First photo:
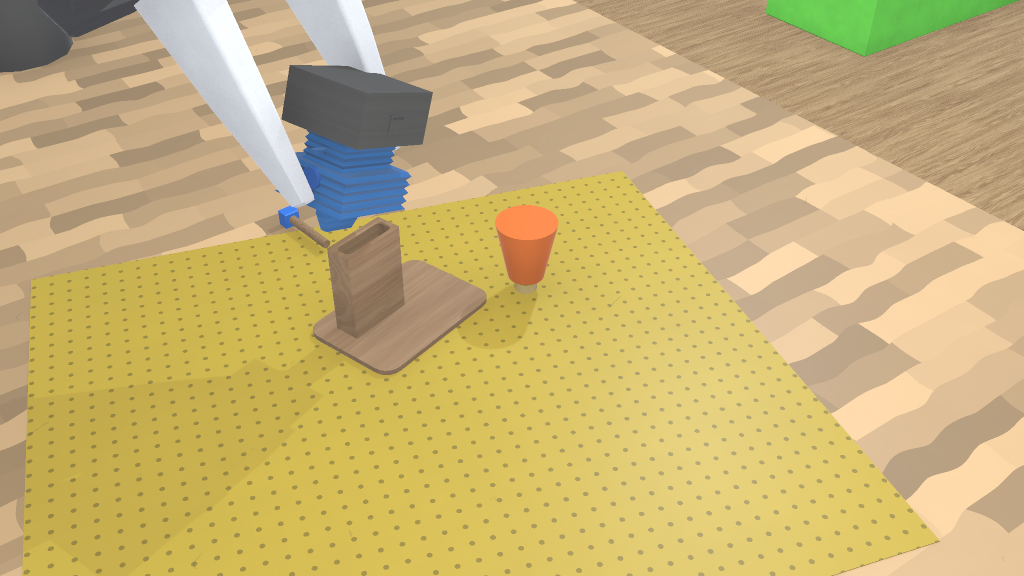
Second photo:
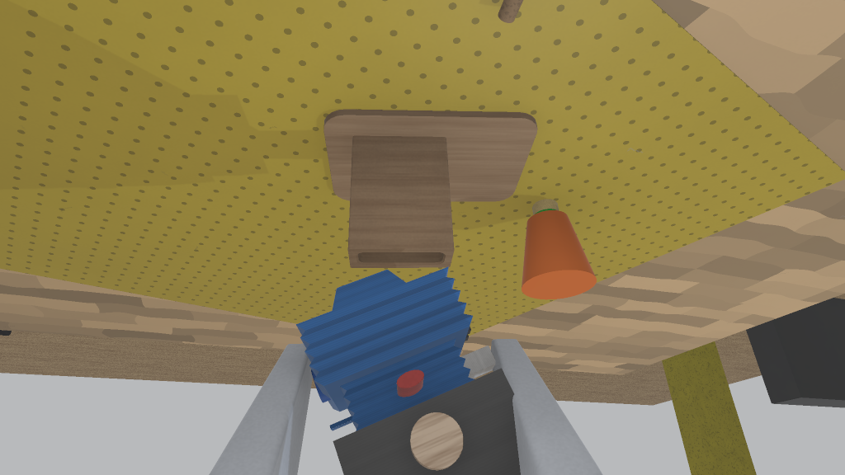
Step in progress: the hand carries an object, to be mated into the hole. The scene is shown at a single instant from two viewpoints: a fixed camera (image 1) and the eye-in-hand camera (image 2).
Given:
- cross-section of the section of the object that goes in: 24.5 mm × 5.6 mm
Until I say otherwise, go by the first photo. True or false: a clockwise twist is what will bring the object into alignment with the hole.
True
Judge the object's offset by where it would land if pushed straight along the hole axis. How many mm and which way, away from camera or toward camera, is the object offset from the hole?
4.8 mm toward the camera.
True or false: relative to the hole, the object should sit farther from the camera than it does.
True
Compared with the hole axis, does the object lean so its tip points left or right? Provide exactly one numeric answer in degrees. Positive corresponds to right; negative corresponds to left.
-16
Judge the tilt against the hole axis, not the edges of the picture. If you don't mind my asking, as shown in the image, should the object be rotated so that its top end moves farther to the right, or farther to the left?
Its top end should move 16° farther to the left.
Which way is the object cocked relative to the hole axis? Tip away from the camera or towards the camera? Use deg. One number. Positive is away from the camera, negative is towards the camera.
-15
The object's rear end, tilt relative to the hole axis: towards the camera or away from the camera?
away
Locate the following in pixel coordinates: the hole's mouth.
(363, 237)
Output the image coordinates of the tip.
(336, 228)
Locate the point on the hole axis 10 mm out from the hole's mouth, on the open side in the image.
(361, 218)
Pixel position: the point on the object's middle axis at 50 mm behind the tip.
(356, 114)
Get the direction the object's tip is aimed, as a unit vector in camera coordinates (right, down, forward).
[-0.22, 0.92, 0.33]
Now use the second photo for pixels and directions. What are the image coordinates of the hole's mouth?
(401, 258)
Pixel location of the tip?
(362, 281)
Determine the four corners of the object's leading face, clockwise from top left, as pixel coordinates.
(336, 288), (388, 268), (388, 274), (337, 293)
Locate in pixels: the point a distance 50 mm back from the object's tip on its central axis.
(429, 446)
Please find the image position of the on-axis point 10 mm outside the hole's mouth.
(401, 288)
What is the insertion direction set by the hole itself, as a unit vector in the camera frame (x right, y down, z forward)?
[-0.03, -0.88, 0.48]
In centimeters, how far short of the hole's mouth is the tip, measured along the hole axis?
0.93 cm
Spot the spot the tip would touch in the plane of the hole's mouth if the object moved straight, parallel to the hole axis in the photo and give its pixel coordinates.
(363, 253)
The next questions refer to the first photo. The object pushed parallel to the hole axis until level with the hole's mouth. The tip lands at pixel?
(338, 246)
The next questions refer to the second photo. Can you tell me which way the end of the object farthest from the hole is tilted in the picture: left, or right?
Right
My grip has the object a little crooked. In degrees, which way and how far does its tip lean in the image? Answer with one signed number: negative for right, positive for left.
21°
